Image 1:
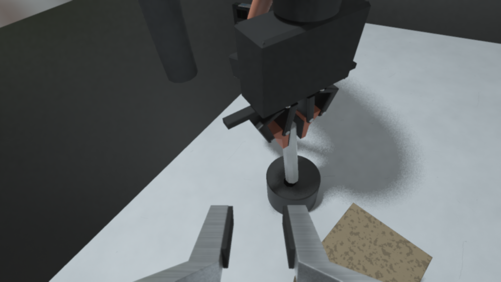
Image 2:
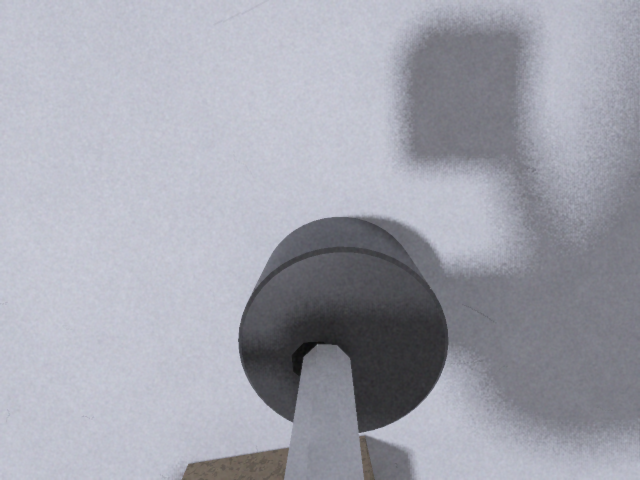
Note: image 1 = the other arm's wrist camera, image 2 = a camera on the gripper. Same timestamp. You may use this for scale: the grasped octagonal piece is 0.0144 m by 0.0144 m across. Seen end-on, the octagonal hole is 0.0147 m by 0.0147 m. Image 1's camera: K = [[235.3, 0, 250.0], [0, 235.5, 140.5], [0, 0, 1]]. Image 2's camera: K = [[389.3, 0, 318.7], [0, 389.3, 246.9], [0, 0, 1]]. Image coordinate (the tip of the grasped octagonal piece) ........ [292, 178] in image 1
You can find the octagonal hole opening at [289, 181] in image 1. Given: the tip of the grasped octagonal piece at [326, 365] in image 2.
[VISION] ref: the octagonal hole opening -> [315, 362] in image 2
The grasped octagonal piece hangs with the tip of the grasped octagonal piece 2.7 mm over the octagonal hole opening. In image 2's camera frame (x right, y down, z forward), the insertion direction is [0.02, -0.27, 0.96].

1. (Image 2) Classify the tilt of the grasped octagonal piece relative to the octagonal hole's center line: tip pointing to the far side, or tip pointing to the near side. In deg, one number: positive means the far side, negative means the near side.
7.5
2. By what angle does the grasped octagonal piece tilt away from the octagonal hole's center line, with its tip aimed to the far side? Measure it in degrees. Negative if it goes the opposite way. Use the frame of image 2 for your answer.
7.5
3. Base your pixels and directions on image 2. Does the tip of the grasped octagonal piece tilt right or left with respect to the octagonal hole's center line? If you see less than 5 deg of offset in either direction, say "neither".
neither
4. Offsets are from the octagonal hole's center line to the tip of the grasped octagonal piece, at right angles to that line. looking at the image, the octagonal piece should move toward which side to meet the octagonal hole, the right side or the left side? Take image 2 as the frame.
the left side
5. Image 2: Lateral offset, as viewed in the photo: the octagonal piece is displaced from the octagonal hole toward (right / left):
Right
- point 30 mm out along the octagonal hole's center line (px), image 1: [290, 167]
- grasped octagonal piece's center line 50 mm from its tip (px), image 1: [290, 149]
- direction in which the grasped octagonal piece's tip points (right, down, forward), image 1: [0.16, 0.73, 0.67]
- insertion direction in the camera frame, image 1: [0.09, 0.65, 0.75]
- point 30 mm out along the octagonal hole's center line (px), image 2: [310, 430]
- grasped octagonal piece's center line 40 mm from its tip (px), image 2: [324, 450]
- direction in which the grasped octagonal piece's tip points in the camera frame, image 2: [0.03, -0.15, 0.99]
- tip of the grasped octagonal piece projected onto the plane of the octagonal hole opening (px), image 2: [326, 361]
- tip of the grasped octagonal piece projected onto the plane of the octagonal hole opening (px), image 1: [291, 179]
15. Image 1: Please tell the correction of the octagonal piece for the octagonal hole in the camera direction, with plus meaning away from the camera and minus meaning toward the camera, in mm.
-3 mm
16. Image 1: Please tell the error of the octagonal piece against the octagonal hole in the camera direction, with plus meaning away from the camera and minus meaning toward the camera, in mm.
+3 mm
